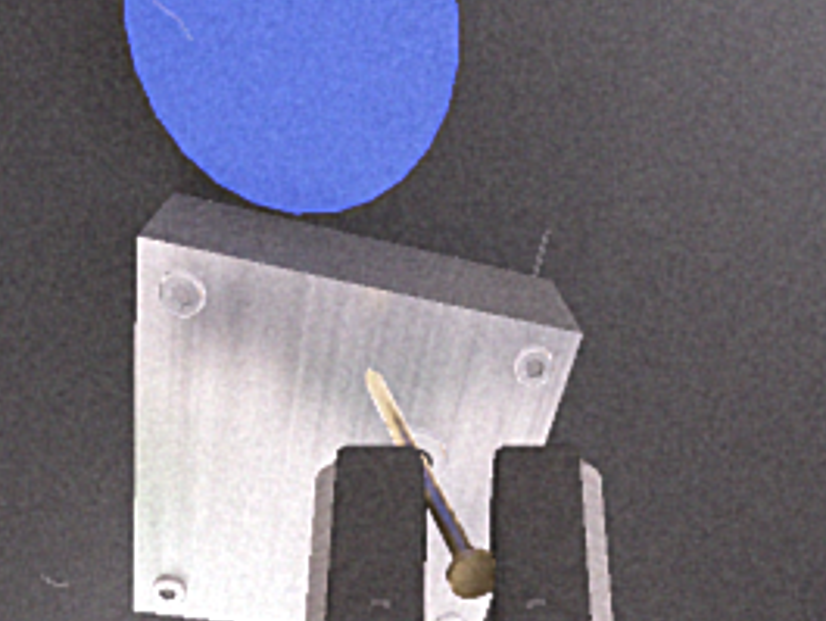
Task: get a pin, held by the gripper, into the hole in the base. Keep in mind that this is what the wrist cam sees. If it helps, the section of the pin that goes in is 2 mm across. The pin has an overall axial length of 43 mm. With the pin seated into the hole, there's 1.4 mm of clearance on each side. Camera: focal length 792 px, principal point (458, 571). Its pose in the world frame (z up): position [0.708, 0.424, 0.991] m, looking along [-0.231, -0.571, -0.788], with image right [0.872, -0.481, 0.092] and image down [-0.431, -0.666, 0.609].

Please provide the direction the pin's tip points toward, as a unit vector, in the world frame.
[-0.18, 0.09, -0.98]

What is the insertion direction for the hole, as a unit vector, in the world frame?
[0.00, 0.00, -1.00]

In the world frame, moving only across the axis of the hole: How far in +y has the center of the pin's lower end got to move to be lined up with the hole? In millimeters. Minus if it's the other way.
-18.6

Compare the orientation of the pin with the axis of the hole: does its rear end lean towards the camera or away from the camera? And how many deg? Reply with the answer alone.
0.5° towards

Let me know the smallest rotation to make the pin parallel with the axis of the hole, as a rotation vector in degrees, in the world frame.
[-5, -10, 0]

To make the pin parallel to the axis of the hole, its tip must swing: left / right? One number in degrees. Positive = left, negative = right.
-11.3

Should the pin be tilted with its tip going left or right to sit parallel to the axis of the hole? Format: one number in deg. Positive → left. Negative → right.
-11.3

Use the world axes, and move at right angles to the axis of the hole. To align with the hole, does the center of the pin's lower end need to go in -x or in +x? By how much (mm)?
3.8 mm -x

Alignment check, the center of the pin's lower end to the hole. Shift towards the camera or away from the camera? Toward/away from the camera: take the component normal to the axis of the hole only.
Away

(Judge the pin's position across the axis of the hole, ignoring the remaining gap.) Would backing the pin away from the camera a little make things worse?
No

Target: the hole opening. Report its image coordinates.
(416, 463)

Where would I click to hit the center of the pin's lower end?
(368, 370)

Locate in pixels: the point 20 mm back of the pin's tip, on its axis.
(407, 446)

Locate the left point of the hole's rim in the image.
(400, 464)

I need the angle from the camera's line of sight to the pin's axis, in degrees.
24.7

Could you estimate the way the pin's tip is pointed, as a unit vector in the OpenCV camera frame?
[-0.29, -0.58, 0.76]

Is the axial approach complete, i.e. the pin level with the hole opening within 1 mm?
No

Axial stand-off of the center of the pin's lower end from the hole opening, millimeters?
8.7 mm

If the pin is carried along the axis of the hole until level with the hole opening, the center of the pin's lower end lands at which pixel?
(368, 343)
